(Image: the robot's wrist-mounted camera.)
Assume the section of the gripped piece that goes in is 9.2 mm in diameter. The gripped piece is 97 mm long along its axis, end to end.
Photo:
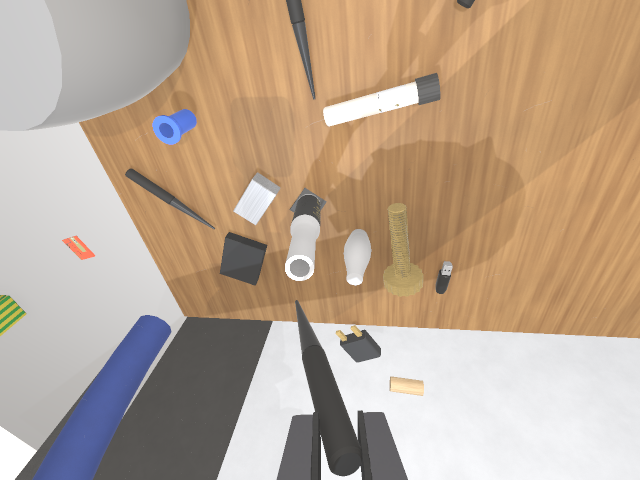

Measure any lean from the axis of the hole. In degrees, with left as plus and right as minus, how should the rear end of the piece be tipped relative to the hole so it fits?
+11°
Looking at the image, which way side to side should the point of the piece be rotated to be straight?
Right
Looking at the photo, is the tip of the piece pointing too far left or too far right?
It's pointing too far left.
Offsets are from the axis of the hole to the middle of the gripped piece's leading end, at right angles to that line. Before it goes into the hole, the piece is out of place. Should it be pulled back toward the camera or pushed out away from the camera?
Pulled back
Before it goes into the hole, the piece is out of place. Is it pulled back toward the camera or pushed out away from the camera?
Pushed out
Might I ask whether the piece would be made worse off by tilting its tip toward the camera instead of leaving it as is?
No
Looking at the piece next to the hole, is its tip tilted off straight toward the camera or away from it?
Its tip is tilted off away from the camera.
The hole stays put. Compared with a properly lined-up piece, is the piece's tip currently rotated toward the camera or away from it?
The tip is rotated 9° away from the camera.
